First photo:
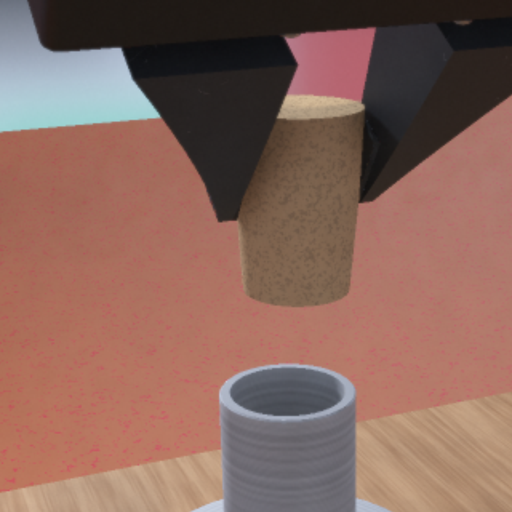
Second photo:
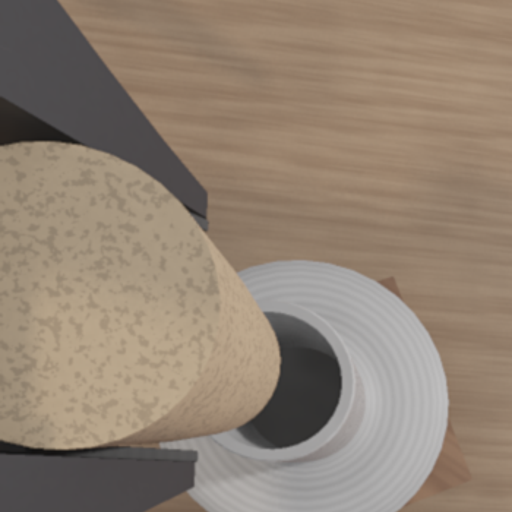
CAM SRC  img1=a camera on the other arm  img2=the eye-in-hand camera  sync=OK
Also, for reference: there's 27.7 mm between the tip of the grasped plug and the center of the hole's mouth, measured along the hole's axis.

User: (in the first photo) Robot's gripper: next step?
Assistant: Shift the grasped plug 2.4 mm to the left and 5.0 mm away from the viewer. Then slide it straight in.
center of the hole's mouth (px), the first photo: (287, 390)
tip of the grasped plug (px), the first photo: (296, 287)
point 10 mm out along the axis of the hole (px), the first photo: (286, 351)
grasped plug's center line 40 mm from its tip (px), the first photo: (297, 114)
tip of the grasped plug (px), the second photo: (199, 359)
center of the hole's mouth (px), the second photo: (271, 380)
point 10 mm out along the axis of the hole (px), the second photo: (260, 374)
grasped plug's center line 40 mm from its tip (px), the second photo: (67, 300)
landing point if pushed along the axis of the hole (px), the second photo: (241, 380)
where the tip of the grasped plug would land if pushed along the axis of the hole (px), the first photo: (297, 399)
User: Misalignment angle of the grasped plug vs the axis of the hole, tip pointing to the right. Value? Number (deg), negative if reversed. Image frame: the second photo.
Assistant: +1
